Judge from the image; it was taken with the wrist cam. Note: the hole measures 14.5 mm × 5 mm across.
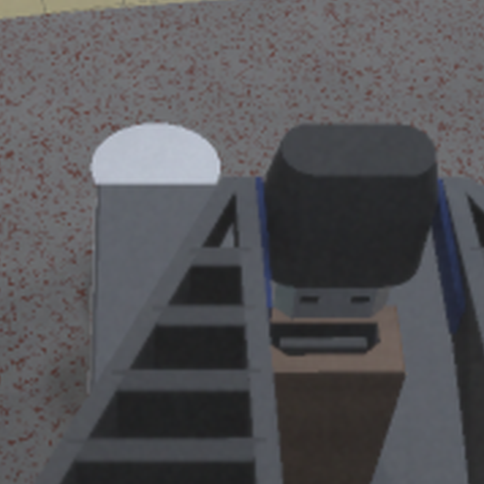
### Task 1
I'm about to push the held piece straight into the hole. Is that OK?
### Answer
Yes. It's lined up and straight, so guide it straight in.
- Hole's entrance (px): [324, 338]
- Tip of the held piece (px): [329, 304]
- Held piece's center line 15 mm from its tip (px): [344, 227]
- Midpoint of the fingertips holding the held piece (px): [346, 191]
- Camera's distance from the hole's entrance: 16.0 cm
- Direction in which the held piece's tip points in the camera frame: [0.00, 0.63, 0.78]
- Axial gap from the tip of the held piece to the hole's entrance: 7.5 mm
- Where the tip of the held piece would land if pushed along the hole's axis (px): [322, 338]
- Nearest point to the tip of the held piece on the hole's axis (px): [331, 304]
